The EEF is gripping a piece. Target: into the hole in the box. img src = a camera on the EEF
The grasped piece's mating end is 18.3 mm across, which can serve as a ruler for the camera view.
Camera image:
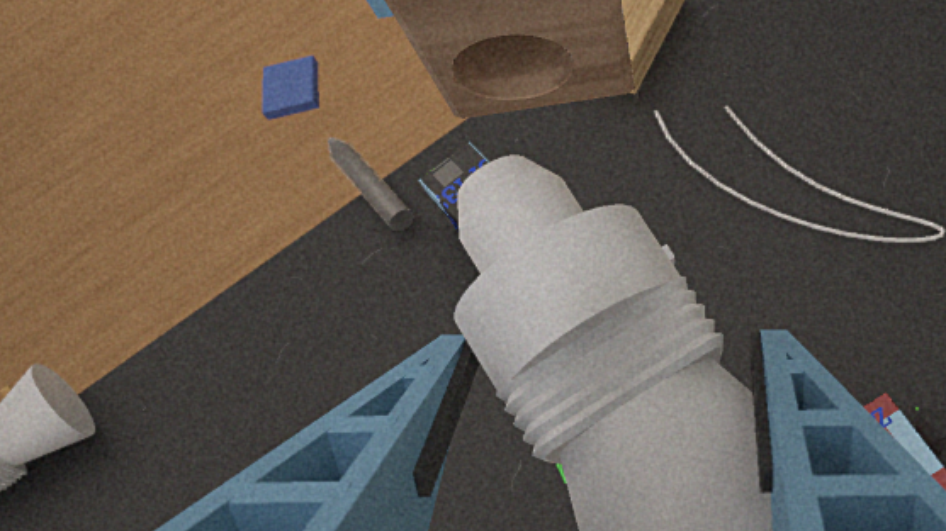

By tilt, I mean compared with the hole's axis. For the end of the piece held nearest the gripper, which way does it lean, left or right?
right
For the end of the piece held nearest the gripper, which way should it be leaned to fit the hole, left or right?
left
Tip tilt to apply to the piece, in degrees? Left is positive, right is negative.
-23.7°
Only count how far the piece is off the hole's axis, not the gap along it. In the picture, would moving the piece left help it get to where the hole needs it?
No
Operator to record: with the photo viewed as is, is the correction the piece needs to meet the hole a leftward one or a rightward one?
Rightward
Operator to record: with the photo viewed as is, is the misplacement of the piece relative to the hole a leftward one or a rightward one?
Leftward
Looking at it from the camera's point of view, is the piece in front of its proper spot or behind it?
front
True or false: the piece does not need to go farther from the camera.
False
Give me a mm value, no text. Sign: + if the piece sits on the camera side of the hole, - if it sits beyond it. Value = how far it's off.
1.4
